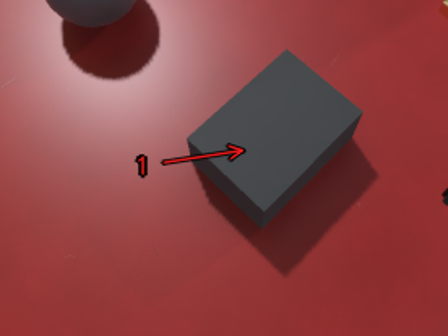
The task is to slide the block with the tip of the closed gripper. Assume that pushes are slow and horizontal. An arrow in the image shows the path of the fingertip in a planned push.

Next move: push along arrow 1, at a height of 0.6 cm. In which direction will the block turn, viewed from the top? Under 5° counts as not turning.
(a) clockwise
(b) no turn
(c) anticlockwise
b

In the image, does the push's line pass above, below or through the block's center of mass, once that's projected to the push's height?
Through it

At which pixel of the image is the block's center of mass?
(274, 137)

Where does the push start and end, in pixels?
From (163, 162) to (242, 150)
